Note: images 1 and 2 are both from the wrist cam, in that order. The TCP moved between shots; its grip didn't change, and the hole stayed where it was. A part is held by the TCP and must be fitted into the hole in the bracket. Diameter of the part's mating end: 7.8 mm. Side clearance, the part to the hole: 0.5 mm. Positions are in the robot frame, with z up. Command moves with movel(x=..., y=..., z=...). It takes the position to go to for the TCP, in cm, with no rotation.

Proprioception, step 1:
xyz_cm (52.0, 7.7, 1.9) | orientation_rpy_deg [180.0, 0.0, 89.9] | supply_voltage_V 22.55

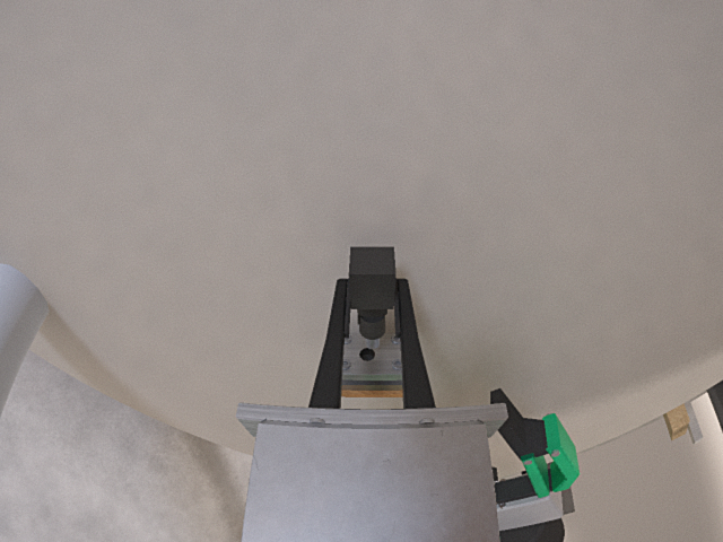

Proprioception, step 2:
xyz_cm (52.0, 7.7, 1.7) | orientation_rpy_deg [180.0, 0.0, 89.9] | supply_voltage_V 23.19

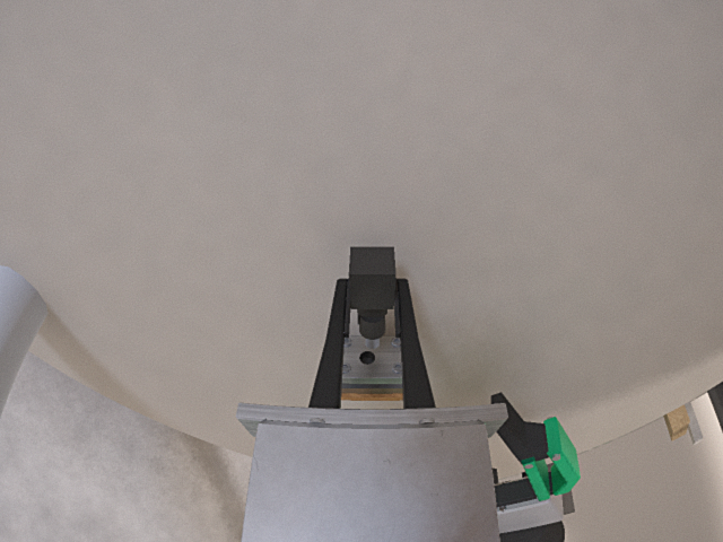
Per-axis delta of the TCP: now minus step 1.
(0.0, 0.0, -0.2)
